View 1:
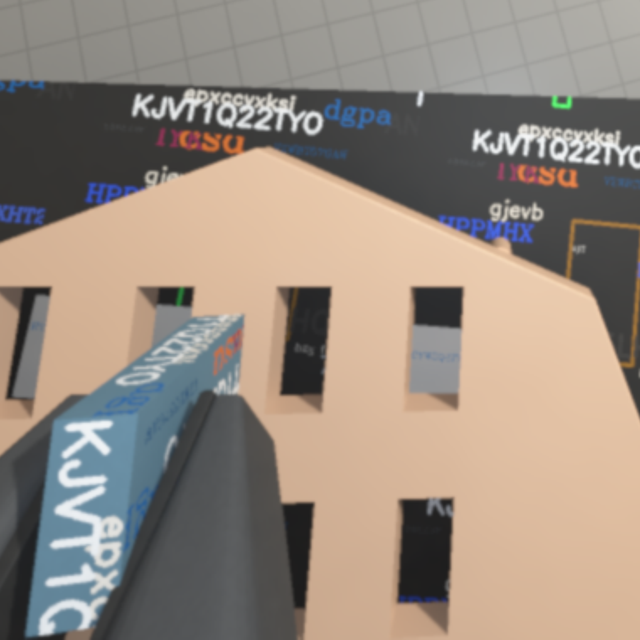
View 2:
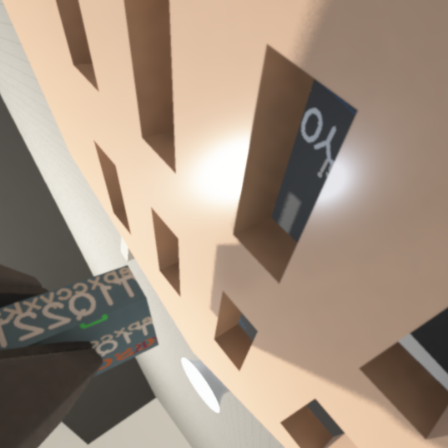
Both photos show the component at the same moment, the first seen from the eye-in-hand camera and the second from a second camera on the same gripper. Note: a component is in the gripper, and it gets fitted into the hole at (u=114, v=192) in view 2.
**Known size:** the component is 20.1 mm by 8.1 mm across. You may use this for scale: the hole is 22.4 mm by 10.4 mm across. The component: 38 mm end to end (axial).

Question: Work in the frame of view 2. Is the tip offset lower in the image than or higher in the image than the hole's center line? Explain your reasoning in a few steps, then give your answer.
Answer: Tip at (145, 309), hole at (114, 192)
Gap along the axis ≈ 11.3 mm
Pushed straight in, it lands at (192, 285)
Its miss has a component of 114.5 px toward the bottom of the picture
Scale that way ≈ 4.38 px/mm
Offset = 114.5 / 4.38 = 26.1 mm
So: Lower
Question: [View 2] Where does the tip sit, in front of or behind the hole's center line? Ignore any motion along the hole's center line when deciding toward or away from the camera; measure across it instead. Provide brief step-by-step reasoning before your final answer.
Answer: View 2: tip at (145, 309), hole at (114, 192)
View 1: tip at (213, 379), hole at (434, 347)
Let g be the gap along the axis, d the offset away from view 2's camera, and s the offset downward in view 2
s ≈ 26.2 mm
In view 2 it looks 4.3 mm out along the axis: 0.97 g + 0.24 d - 0.04 s = 4.3
In view 1 it looks 12.6 mm out along the axis: 0.33 g - 0.84 d - 0.42 s = 12.6
Solving: g = 11.4 mm, d = -23.6 mm
So: In front
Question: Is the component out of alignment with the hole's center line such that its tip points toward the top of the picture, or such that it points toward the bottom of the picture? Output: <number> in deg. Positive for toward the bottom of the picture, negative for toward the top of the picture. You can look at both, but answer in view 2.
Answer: 4
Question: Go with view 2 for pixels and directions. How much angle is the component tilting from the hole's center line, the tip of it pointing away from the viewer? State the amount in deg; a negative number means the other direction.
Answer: -5
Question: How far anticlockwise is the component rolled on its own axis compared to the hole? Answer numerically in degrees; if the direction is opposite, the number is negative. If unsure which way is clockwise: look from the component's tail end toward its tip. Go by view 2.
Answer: 1
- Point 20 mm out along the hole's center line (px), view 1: (420, 393)
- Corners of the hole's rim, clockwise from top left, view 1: (410, 286), (464, 286), (458, 410), (402, 411)
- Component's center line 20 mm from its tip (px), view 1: (159, 438)
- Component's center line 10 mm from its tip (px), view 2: (93, 331)
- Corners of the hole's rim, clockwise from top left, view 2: (93, 139), (115, 165), (131, 235), (113, 212)
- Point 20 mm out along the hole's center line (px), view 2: (26, 217)
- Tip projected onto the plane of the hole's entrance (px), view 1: (242, 353)
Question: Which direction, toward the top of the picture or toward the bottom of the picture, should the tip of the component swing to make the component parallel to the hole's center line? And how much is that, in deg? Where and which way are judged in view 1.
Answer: 1 deg up
